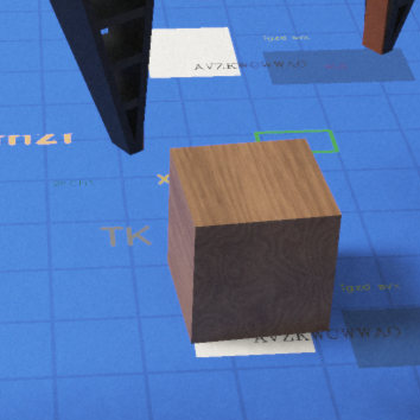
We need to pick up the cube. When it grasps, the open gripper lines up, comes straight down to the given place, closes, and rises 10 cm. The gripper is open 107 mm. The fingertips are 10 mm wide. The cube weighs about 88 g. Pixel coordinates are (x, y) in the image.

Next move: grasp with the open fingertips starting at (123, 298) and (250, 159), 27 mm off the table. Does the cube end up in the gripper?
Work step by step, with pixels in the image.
Way in: clear.
The fingers overlap it by 26 mm from their tips.
They meet a corner or a slope.
That's too steep for friction to hold.
Answer: No.
